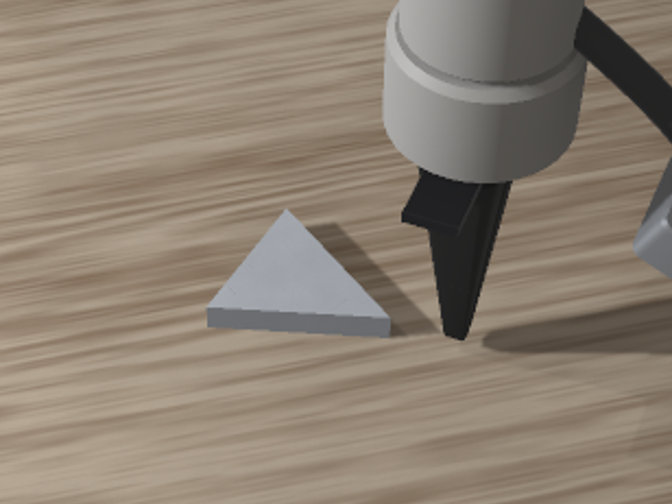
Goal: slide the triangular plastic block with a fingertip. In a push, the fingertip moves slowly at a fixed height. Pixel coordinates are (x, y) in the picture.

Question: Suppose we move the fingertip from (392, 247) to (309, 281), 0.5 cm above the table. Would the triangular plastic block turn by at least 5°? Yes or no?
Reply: No
